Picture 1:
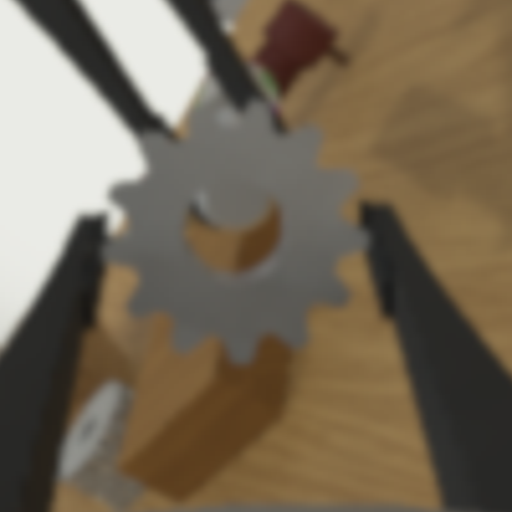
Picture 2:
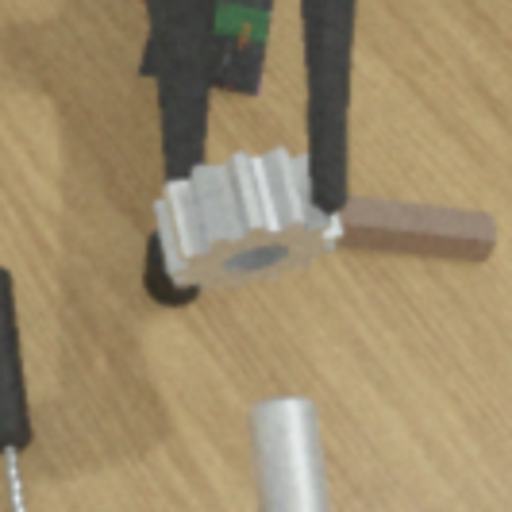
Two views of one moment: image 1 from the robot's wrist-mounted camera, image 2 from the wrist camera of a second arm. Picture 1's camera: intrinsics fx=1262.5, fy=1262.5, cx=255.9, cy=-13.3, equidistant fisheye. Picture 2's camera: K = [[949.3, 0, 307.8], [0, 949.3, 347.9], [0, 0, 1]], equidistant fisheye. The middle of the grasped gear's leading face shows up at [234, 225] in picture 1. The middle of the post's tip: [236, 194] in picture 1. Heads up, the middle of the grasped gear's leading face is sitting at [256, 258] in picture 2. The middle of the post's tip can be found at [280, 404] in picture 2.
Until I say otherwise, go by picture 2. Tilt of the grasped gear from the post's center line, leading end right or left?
right
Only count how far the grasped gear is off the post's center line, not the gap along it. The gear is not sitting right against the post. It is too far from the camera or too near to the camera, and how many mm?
Too near to the camera, by 1.3 mm.
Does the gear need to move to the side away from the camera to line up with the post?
Yes
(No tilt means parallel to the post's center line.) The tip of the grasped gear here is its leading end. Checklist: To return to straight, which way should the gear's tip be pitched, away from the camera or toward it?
The tip should be pitched 7° toward the camera.
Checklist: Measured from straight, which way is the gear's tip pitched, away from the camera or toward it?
The tip is pitched 7° away from the camera.
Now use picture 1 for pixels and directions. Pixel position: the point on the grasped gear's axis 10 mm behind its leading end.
[234, 230]
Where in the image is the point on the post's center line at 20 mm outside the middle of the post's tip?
[236, 221]
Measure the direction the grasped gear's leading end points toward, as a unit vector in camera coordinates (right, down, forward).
[-0.02, 0.13, 0.99]
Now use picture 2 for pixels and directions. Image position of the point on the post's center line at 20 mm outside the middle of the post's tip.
[266, 305]
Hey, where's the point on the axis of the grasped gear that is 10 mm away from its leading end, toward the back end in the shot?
[244, 212]
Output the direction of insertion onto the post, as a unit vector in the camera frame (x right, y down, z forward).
[0.14, 0.93, -0.33]
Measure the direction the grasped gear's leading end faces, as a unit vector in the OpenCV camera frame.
[0.25, 0.95, -0.21]
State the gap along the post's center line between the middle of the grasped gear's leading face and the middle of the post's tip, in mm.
29.4
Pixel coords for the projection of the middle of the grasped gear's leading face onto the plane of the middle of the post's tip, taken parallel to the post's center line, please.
[275, 403]
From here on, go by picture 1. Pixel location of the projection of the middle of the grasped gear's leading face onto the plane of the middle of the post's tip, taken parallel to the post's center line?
[235, 185]
